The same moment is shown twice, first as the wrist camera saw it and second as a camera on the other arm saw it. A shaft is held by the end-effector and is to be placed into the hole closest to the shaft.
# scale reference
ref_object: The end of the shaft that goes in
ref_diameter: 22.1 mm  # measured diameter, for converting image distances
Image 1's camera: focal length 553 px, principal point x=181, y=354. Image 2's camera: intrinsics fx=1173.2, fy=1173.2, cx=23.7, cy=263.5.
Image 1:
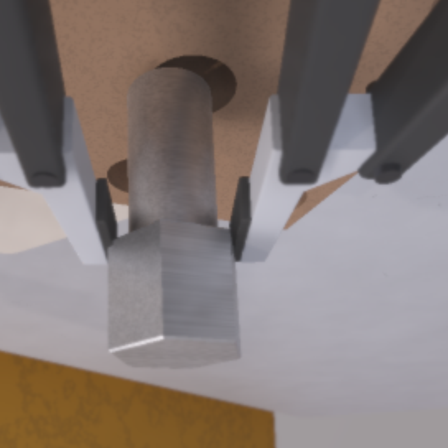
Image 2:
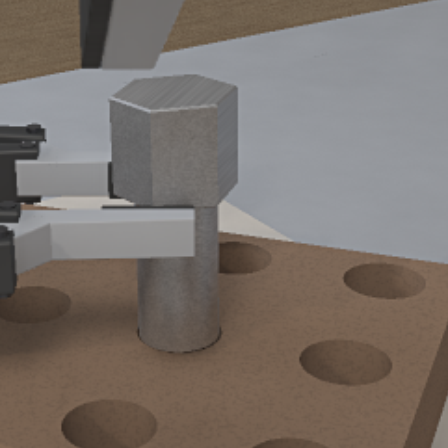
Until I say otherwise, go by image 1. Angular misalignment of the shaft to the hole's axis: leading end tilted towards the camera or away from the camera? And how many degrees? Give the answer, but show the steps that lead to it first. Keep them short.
If it were straight, the shaft would be seen about 53° from end-on
It's seen about 52° from end-on
Its tail end leans 53 - 52 = 1° towards the camera, so its leading end points away from the camera
So: away, 1°

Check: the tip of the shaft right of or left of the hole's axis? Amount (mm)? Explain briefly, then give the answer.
Leading end at x=169, y=98, hole at x=191, y=88
Gap along the axis ≈ 2.9 mm
Pushed straight in, it lands at x=169, y=88
Its miss has a component of 22.2 px left
Scale that way ≈ 3.78 px/mm
Offset = 22.2 / 3.78 = 5.9 mm
So: left, 5.9 mm

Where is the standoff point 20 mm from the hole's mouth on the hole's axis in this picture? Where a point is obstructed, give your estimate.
x=192, y=156

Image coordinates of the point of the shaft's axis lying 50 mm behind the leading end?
x=175, y=276

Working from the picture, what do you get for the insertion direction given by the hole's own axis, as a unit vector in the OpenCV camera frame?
[-0.02, -0.98, 0.21]

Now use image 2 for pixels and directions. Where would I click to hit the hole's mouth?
x=179, y=331

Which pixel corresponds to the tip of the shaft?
x=178, y=332

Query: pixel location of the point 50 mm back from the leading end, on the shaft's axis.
x=175, y=163

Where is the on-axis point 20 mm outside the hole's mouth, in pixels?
x=179, y=268

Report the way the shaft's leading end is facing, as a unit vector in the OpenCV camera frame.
[0.07, 0.91, 0.42]

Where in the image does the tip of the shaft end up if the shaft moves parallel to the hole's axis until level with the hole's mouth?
x=178, y=341

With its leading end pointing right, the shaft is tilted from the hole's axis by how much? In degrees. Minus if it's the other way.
1
